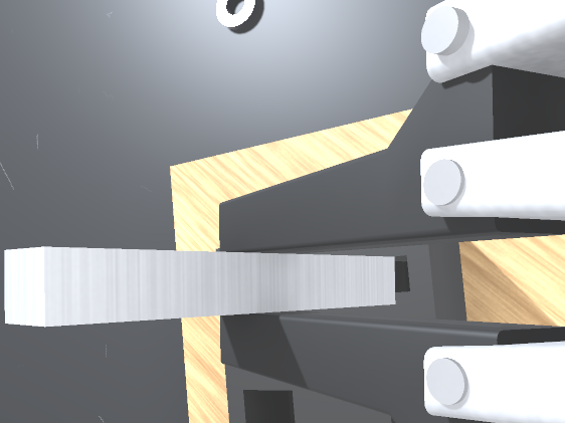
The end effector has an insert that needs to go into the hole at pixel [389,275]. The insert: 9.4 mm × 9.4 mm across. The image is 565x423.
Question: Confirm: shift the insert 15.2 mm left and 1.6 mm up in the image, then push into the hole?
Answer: No. Tilt the insert's tail end 12° right, pivoting on its tip. Roll it 5° counterclockwise, as seen from its tail end. Then make that move, and guide it straight in.
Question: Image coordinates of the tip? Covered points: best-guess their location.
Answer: (373, 280)
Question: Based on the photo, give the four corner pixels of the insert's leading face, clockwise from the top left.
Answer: (352, 258), (394, 256), (395, 304), (352, 303)
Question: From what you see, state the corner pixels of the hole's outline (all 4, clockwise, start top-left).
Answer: (370, 259), (406, 255), (410, 291), (373, 294)
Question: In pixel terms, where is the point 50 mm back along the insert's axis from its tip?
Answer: (200, 283)
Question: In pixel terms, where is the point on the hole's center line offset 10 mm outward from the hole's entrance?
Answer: (378, 274)
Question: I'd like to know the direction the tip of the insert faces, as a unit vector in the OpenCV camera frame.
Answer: [0.76, 0.00, 0.65]
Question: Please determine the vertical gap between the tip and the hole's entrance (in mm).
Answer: 60.7 mm
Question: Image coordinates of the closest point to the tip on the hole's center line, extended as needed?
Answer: (302, 273)
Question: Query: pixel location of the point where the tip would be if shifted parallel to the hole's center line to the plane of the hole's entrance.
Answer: (446, 280)
